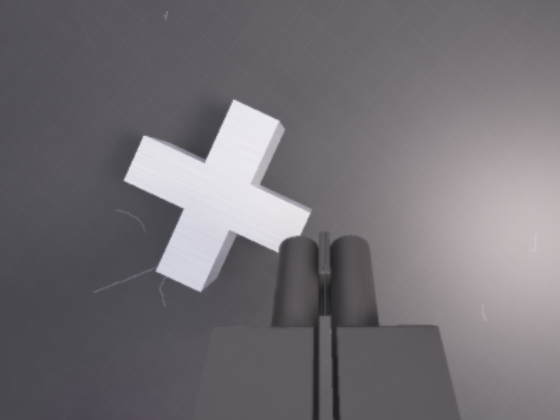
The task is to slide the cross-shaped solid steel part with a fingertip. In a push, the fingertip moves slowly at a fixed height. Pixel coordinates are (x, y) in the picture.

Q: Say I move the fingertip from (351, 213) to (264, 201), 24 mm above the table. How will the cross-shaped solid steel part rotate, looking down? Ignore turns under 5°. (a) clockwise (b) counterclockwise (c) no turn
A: c
